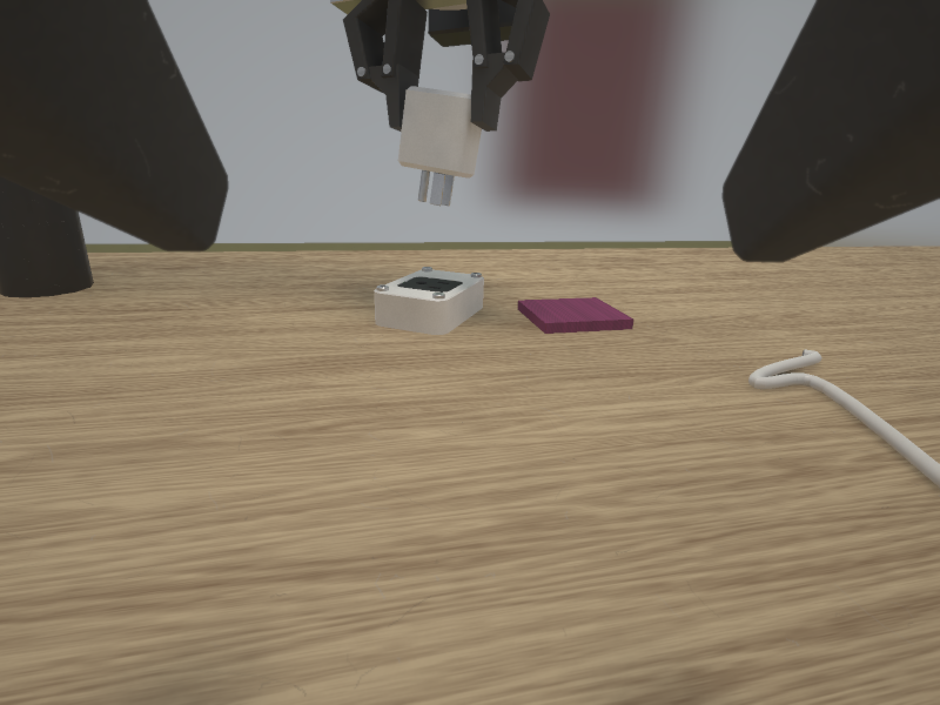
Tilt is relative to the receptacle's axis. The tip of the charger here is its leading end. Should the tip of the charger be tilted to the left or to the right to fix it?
The tip should be tilted to the right.
